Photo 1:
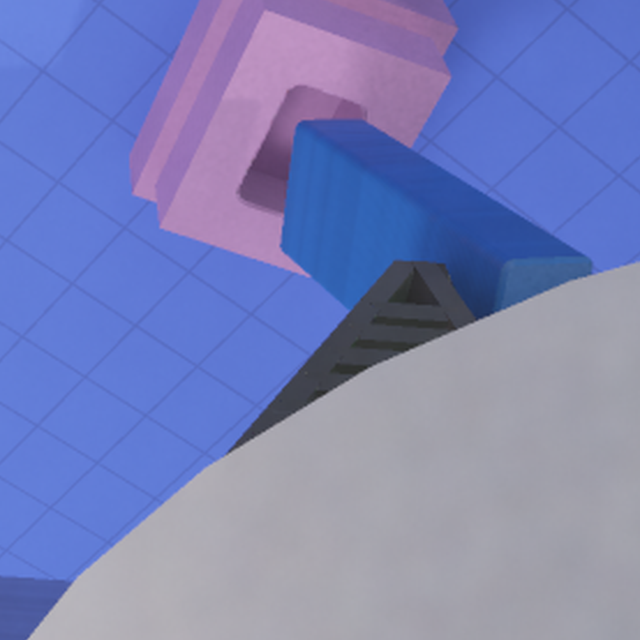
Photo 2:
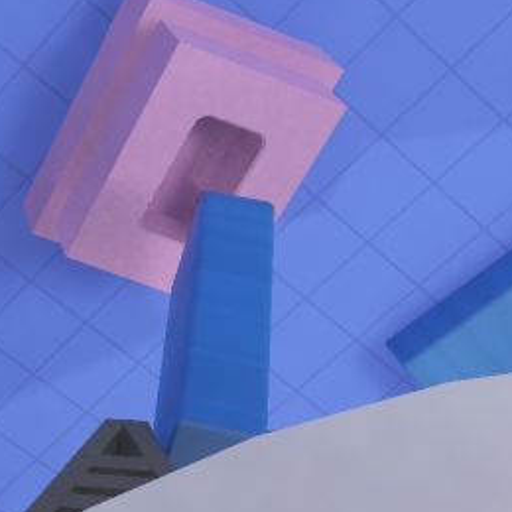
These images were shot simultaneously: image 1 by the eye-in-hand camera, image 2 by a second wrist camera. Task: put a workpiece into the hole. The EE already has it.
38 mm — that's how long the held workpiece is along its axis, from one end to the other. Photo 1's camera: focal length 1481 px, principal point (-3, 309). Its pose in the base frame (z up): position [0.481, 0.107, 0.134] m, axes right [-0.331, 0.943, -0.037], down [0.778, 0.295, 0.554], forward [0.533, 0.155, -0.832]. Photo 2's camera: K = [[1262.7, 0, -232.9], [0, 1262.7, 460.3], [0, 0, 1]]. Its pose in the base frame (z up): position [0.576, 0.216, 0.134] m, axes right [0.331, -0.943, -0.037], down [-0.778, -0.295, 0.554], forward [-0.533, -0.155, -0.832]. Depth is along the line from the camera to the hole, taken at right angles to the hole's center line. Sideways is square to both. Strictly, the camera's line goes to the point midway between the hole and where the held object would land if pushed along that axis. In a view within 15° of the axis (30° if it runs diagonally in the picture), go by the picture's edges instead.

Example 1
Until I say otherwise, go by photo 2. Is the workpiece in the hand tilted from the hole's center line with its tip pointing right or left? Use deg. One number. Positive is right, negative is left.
15

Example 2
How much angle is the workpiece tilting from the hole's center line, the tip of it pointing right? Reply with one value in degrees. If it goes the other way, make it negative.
15

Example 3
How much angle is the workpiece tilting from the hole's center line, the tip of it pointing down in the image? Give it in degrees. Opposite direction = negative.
-10

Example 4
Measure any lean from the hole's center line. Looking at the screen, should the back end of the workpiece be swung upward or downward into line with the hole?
upward

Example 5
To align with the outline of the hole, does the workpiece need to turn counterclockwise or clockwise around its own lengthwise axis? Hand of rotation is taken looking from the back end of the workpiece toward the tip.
clockwise

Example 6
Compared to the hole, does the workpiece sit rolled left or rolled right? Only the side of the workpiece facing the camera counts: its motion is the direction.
left

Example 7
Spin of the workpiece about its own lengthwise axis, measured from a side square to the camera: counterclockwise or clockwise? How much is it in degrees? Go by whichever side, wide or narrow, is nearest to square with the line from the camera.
clockwise, 12°

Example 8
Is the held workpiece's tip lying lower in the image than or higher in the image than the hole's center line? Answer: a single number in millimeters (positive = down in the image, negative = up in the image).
3

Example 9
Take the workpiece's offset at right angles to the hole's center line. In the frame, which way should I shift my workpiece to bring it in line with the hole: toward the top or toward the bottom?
top

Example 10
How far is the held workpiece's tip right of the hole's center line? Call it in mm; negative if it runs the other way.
0
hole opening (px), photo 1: (300, 154)
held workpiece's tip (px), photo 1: (321, 185)
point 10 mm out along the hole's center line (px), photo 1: (314, 202)
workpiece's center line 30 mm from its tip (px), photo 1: (481, 304)
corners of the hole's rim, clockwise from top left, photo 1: (294, 82), (369, 108), (306, 222), (234, 198)
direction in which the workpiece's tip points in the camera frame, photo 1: [-0.22, -0.39, 0.89]
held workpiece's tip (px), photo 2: (221, 248)
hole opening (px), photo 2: (201, 184)
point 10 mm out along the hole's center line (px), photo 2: (224, 219)
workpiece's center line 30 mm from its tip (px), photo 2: (205, 429)
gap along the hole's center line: 12 mm
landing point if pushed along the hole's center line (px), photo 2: (195, 206)
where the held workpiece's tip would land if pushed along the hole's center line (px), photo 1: (305, 131)

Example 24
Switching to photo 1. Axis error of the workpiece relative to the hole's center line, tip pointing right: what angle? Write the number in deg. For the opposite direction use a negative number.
-18

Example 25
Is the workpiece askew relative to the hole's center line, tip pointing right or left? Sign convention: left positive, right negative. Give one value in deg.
18
